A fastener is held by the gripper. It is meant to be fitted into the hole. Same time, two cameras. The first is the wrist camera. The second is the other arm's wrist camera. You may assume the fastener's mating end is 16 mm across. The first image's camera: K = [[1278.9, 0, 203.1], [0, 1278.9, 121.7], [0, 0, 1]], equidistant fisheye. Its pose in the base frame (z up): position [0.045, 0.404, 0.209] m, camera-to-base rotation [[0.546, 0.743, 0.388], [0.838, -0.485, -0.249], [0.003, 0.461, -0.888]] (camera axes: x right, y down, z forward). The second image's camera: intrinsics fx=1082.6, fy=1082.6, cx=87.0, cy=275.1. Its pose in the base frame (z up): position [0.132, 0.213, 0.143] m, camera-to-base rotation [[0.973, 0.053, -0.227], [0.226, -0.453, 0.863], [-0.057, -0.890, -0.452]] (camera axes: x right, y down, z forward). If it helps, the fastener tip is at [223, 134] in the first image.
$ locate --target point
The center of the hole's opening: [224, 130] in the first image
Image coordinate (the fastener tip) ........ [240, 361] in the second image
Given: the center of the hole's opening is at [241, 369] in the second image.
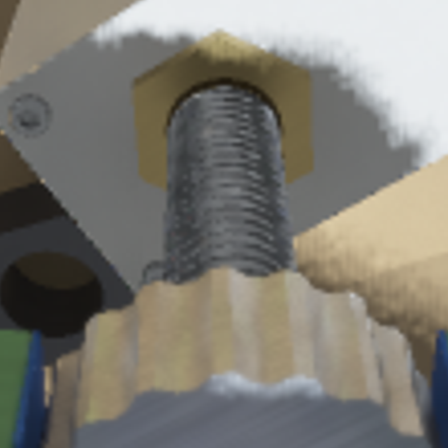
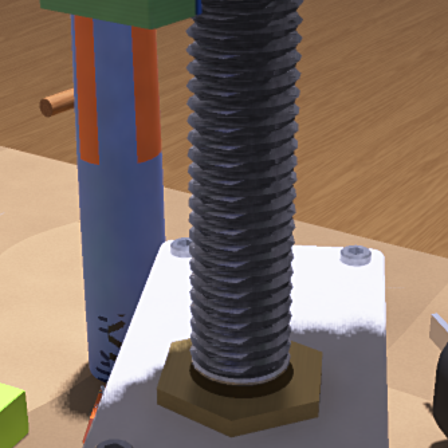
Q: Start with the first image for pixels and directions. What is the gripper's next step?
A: It's lined up and straight, so slide it straight in.
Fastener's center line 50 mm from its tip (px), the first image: [234, 354]
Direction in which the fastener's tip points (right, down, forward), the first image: [-0.01, -0.46, 0.89]
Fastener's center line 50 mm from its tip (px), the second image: [243, 52]
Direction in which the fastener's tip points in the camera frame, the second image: [0.05, 0.89, 0.45]
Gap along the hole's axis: 1.5 mm
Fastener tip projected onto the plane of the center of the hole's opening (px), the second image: [239, 369]
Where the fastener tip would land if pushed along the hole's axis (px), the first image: [223, 129]
